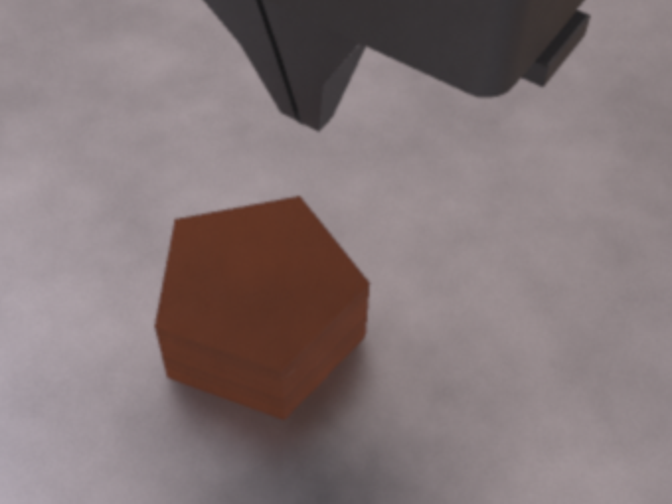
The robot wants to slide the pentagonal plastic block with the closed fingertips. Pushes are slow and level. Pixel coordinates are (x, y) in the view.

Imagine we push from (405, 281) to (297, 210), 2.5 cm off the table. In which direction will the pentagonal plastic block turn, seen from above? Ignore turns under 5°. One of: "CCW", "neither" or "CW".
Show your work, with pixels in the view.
In the view, it goes mostly left.
The center of mass is at (258, 304). Projected to the push's height, it's at (257, 286).
The push's line passes above the center of mass.
Pushing left, above the center of mass, turns it counterclockwise.
Answer: CCW
